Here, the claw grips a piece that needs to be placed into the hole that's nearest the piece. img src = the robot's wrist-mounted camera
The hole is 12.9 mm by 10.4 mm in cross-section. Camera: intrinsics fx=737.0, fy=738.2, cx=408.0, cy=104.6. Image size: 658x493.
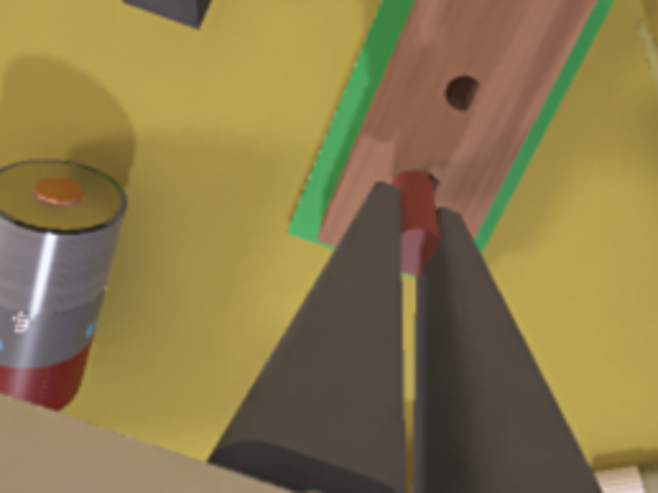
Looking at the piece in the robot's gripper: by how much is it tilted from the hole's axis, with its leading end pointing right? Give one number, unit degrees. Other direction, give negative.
-2

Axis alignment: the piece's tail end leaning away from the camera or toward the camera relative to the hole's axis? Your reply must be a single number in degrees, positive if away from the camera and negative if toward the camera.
-1

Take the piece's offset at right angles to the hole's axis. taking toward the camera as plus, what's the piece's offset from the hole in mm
+2.3 mm

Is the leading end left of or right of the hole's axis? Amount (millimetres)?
1.1 mm left

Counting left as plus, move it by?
-1.1 mm

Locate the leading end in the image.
(412, 191)

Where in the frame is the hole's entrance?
(416, 193)

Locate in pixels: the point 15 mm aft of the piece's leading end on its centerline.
(414, 221)

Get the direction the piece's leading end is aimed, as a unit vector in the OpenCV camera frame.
[-0.03, -0.34, 0.94]

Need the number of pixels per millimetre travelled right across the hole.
4.0

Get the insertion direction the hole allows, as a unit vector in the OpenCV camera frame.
[0.00, -0.36, 0.93]

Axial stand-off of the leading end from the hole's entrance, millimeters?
3.5 mm

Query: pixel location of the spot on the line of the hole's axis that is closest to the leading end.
(416, 200)
